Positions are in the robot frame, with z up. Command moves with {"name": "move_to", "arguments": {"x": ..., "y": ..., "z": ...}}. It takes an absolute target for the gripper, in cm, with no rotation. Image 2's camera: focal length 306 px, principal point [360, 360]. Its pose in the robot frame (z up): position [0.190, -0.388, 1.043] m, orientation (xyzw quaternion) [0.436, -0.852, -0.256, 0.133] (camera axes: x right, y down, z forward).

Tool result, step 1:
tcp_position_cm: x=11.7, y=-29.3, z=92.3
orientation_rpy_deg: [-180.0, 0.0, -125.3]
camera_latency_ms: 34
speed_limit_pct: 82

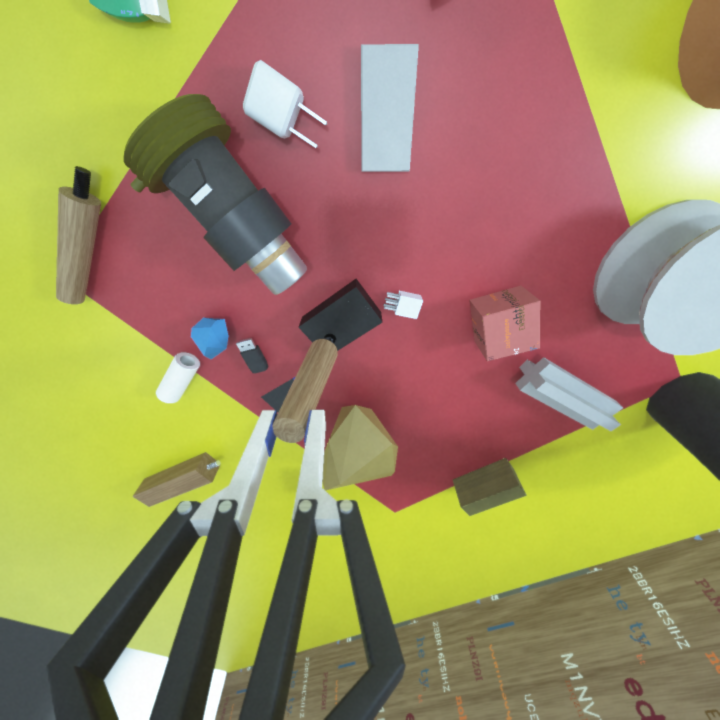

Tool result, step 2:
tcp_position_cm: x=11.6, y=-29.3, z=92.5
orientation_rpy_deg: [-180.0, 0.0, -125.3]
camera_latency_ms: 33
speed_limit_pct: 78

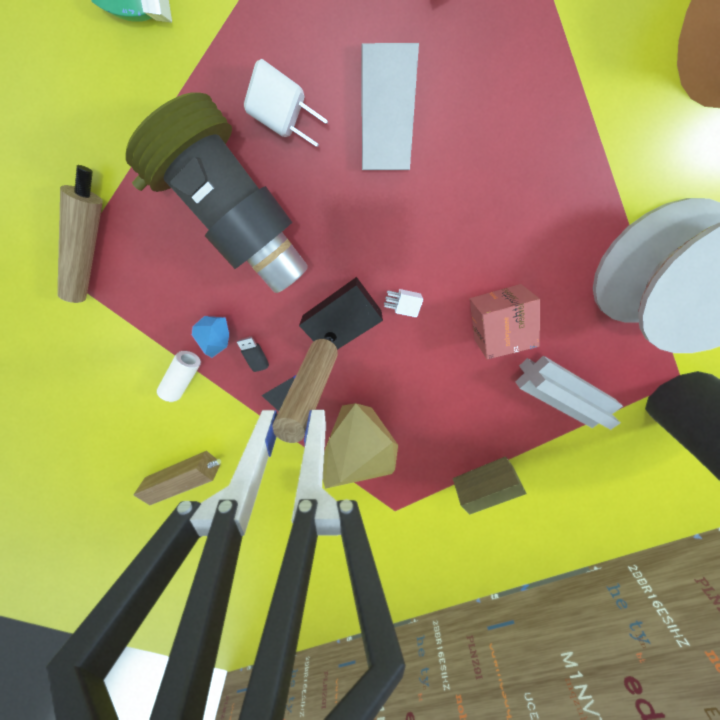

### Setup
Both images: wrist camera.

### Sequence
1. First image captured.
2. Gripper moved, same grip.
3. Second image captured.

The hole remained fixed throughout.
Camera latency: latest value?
33 ms
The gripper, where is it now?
x=11.6, y=-29.3, z=92.5
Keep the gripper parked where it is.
{"name": "move_to", "arguments": {"x": 11.6, "y": -29.3, "z": 92.5}}
